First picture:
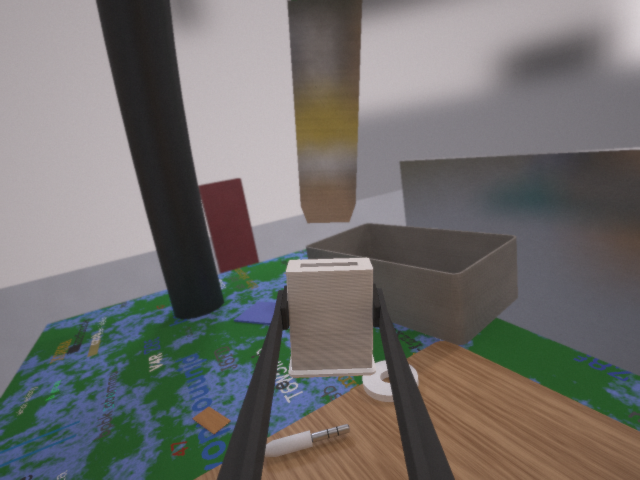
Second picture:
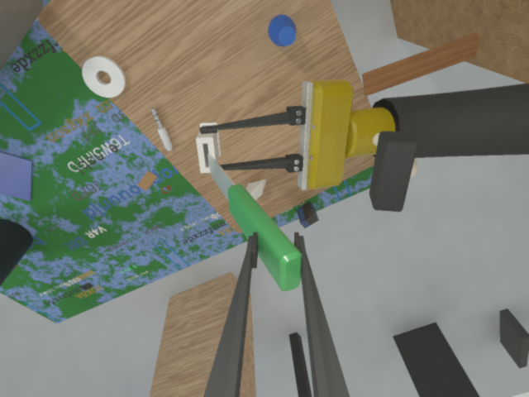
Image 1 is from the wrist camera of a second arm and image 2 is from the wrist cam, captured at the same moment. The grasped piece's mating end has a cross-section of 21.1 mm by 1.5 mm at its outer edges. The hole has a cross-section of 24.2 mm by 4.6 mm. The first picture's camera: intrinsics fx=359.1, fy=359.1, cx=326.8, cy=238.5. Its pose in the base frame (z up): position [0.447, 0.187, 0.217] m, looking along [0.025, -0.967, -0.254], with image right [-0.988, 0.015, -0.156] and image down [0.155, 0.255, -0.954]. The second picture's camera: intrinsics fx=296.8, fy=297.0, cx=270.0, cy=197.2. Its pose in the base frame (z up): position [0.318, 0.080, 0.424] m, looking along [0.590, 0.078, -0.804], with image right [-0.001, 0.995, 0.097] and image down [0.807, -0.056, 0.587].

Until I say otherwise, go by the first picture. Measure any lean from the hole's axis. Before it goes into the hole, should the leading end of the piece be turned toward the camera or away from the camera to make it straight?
toward
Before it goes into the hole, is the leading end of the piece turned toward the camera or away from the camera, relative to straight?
away
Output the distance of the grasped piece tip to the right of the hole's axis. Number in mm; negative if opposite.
0
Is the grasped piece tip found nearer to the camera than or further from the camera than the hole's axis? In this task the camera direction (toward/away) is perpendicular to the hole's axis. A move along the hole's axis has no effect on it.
Nearer
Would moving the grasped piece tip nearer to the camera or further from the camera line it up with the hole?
Further
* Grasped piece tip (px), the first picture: (328, 222)
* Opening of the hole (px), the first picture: (329, 264)
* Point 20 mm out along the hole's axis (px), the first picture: (327, 217)
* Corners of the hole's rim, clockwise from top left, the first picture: (300, 263), (357, 261), (358, 265), (300, 267)
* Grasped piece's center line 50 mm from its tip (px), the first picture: (326, 87)
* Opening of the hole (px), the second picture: (206, 155)
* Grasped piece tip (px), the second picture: (209, 163)
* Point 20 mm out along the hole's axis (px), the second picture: (204, 163)
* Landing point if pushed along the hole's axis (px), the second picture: (210, 155)
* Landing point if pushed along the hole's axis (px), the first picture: (329, 267)
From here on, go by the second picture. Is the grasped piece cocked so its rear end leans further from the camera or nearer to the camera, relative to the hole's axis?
Nearer
